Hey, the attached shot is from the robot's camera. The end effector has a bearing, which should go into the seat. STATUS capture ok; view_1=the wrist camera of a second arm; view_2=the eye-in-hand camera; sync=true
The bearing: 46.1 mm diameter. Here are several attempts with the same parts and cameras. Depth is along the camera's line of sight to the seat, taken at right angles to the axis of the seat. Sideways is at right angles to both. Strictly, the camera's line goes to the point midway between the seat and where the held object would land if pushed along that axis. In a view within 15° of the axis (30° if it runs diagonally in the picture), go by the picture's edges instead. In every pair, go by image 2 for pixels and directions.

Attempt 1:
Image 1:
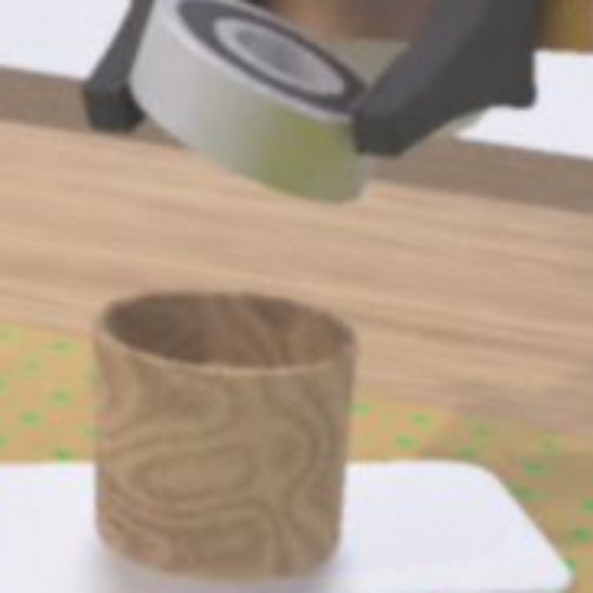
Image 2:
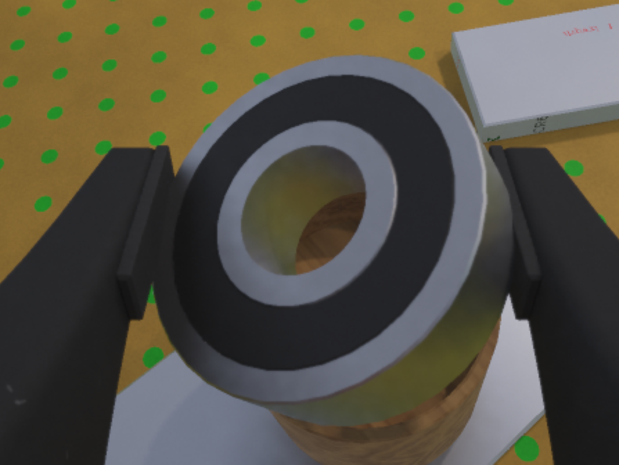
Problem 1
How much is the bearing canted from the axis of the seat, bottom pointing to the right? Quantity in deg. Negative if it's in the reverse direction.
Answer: 21
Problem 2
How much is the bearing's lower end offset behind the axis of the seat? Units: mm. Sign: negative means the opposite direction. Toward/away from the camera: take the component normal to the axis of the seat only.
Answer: -7
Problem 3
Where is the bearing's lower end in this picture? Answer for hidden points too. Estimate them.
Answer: [350, 249]
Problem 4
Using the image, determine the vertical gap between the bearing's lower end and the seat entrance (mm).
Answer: 34

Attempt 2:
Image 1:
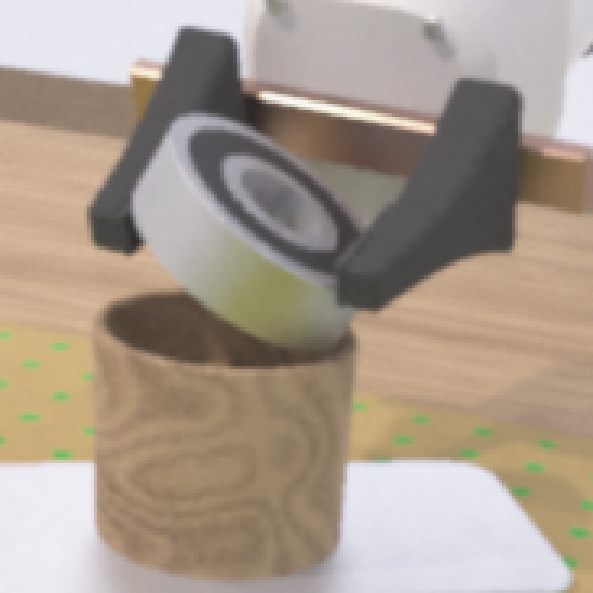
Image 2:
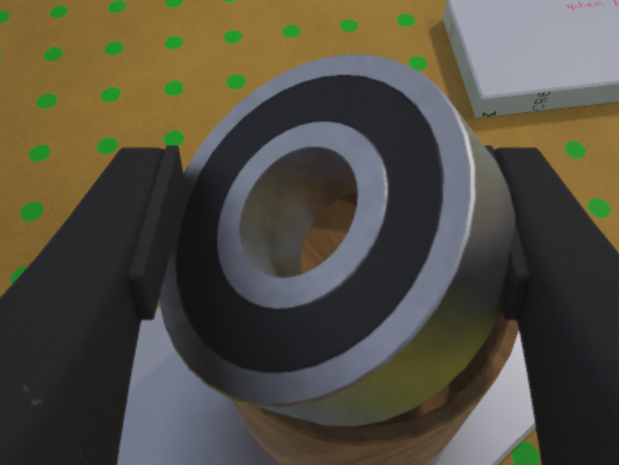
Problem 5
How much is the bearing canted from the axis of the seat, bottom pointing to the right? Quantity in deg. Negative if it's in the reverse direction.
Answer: 30
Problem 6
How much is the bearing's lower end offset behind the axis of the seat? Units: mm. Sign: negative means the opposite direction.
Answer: -3
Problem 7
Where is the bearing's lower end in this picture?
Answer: [353, 248]
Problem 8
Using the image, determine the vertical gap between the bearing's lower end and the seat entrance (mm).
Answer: 12

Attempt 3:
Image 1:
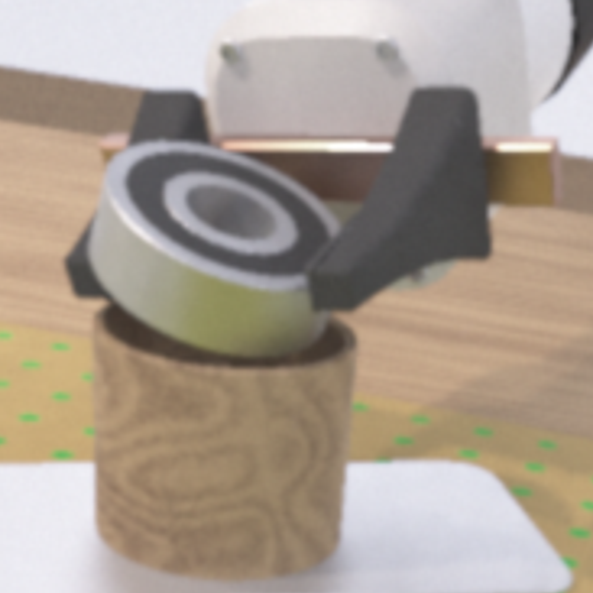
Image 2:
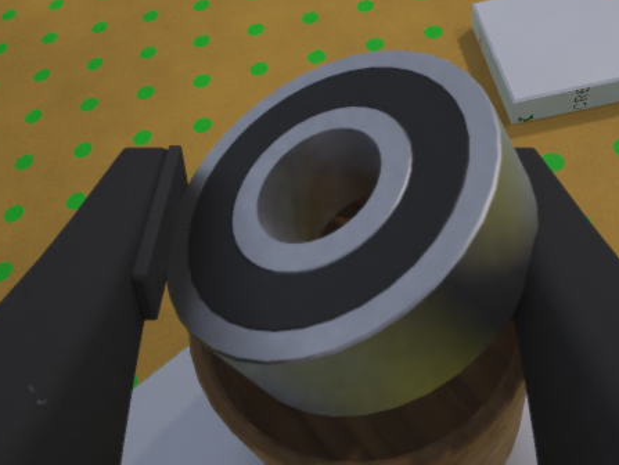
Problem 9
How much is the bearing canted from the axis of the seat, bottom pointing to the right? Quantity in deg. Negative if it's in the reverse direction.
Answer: 17
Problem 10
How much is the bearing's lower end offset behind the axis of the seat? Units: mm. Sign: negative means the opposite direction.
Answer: 1
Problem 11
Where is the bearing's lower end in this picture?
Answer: [368, 245]
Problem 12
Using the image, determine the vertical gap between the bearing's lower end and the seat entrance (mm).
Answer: 9

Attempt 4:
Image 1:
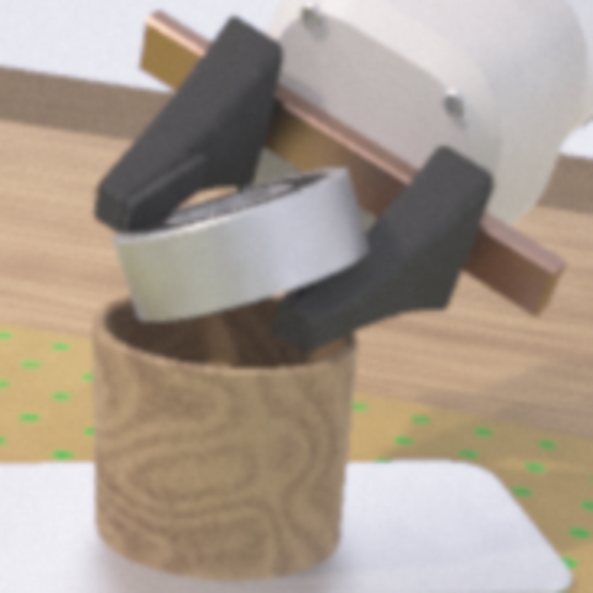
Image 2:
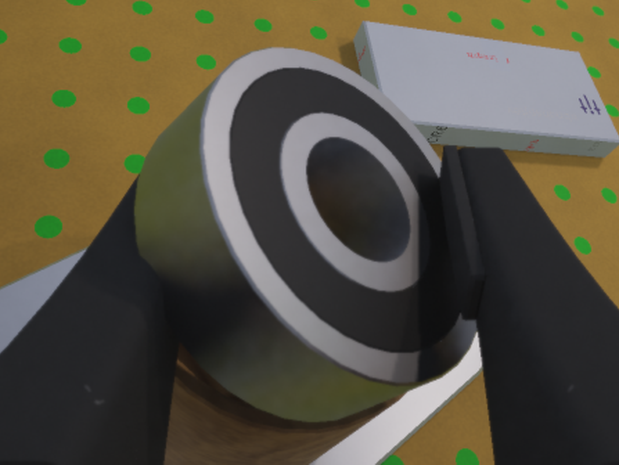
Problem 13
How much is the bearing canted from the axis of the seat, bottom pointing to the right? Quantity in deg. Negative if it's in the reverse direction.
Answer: -18
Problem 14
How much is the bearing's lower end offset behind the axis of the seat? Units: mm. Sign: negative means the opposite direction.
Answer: -5
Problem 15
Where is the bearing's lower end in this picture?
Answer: [289, 245]
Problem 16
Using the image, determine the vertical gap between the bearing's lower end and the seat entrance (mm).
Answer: 9

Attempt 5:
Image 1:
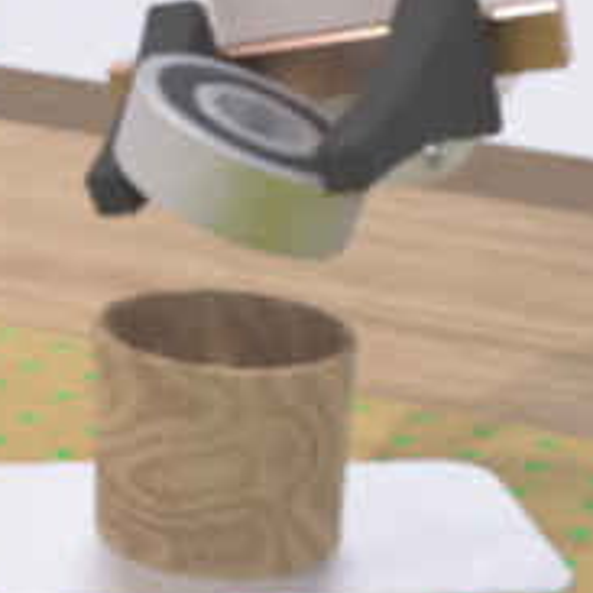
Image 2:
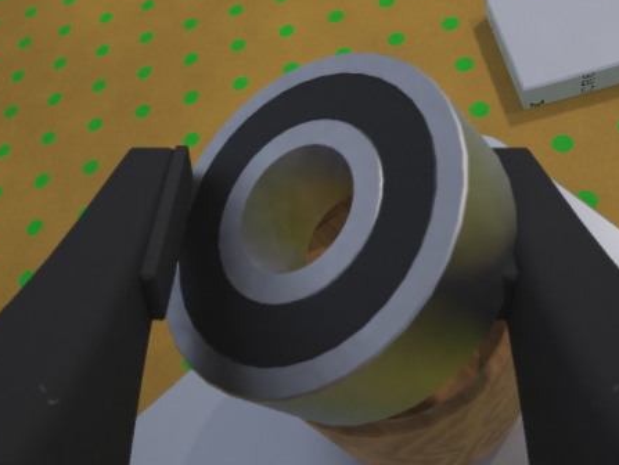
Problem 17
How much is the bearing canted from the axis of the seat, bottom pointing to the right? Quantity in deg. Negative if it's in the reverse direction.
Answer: 17
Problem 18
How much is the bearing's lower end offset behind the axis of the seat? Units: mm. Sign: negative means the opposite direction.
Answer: -6
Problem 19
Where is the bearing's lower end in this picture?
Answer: [356, 248]
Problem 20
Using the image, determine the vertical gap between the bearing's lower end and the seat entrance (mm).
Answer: 24

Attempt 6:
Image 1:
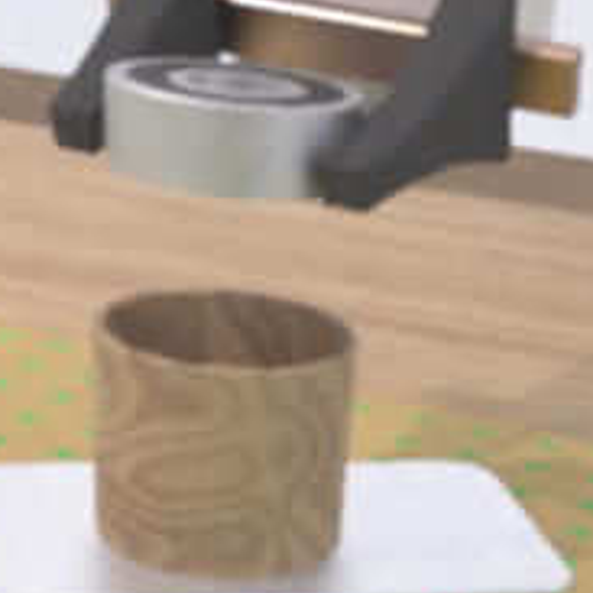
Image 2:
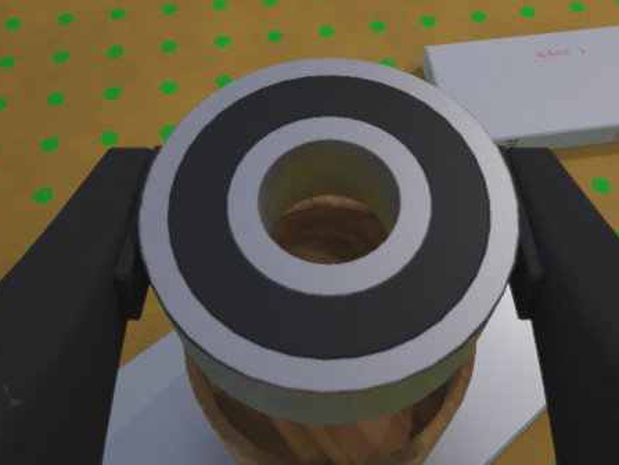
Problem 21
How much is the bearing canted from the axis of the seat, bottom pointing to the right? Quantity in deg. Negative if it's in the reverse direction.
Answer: 0
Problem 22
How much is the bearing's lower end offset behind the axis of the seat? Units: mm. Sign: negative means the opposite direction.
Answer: 0
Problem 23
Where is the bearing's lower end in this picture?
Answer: [329, 249]
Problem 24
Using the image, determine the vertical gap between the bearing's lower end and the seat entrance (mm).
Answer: 29
